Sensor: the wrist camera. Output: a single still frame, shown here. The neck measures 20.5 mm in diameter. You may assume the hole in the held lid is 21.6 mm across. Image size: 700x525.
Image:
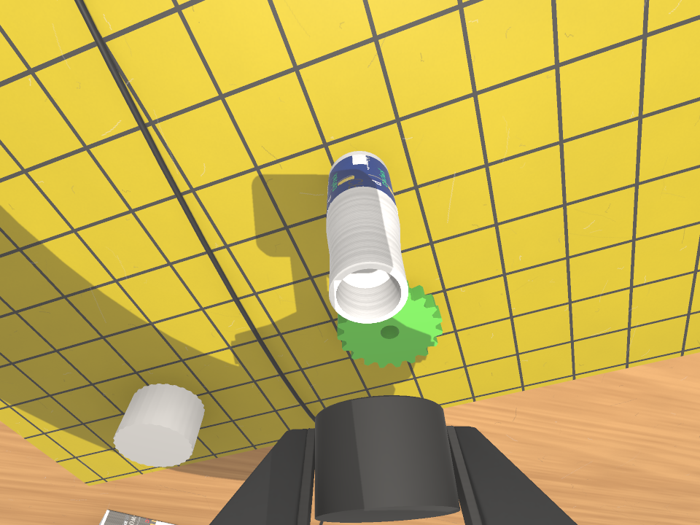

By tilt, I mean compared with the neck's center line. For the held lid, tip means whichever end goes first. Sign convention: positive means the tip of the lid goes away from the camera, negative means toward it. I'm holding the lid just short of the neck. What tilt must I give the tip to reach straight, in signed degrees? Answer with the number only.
19
